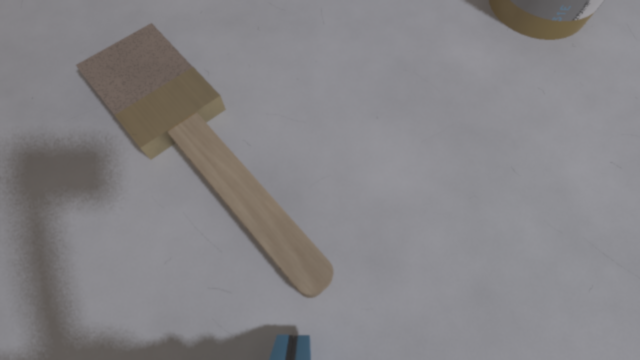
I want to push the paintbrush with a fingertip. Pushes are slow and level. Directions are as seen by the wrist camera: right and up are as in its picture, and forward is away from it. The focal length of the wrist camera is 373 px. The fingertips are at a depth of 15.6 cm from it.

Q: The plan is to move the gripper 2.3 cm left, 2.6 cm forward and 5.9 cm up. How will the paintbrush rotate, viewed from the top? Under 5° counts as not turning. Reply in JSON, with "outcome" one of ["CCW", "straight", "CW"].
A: {"outcome": "CCW"}

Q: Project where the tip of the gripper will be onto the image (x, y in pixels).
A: (249, 208)

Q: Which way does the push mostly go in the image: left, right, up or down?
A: up

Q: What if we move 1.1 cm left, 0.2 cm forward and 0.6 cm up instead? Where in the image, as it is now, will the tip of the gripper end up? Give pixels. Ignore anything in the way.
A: (268, 336)

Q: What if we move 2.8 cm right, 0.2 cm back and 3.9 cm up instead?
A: (361, 261)
